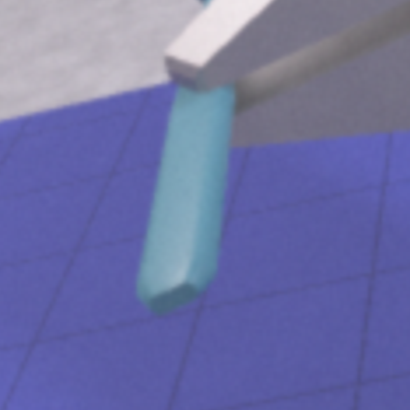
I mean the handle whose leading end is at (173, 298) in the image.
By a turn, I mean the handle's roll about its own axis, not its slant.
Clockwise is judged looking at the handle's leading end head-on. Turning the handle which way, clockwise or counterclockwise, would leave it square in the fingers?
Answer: Clockwise
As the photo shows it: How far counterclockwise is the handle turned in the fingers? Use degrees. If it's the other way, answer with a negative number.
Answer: +10
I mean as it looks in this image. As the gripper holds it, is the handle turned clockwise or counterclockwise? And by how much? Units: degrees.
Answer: 10 deg counterclockwise
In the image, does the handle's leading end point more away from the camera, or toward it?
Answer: Toward
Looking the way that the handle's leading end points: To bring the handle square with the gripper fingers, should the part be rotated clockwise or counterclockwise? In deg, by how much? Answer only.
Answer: 10 deg counterclockwise
